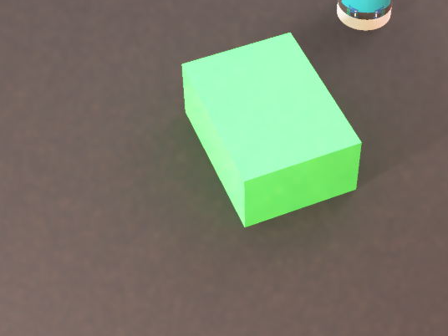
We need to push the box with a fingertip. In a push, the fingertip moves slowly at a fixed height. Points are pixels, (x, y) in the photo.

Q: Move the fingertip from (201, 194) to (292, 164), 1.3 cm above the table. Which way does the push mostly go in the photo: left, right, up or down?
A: right

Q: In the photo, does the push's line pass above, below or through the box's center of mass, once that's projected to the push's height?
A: Below it

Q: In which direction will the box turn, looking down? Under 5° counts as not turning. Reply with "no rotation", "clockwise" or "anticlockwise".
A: anticlockwise
